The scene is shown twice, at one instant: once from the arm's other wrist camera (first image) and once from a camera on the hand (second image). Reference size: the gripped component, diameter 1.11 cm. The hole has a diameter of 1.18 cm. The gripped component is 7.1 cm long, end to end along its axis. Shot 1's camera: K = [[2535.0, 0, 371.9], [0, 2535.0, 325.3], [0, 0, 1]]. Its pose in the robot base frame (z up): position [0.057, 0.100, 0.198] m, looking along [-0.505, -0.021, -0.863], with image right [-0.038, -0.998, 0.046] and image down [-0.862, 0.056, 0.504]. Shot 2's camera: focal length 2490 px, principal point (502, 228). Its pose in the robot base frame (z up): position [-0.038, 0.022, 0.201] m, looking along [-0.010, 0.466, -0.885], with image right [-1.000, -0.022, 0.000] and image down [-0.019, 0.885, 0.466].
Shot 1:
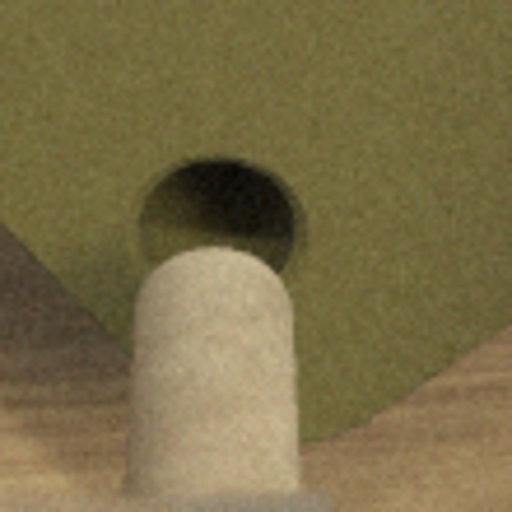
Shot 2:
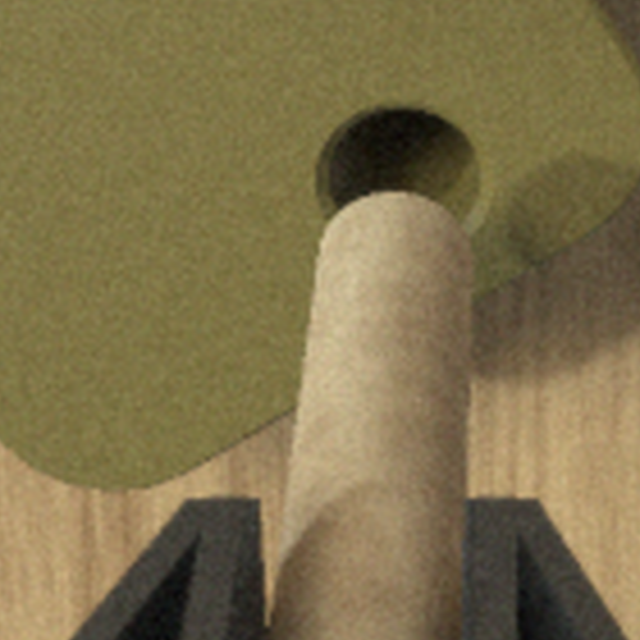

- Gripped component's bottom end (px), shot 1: (213, 317)
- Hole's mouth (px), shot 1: (216, 237)
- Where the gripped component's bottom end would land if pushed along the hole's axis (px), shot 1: (214, 235)
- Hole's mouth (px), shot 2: (404, 183)
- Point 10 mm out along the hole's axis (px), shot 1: (215, 304)
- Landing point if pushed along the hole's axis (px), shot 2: (401, 184)
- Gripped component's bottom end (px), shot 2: (395, 260)
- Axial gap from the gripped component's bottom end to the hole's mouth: 12.1 mm
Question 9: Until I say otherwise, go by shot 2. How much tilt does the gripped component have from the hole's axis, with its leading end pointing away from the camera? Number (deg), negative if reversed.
0
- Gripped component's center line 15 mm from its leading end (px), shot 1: (212, 432)
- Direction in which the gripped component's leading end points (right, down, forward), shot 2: [0.00, -0.46, 0.89]
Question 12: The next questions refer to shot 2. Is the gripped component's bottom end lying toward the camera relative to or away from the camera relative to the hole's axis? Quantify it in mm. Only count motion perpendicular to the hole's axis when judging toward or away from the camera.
0.2 mm away
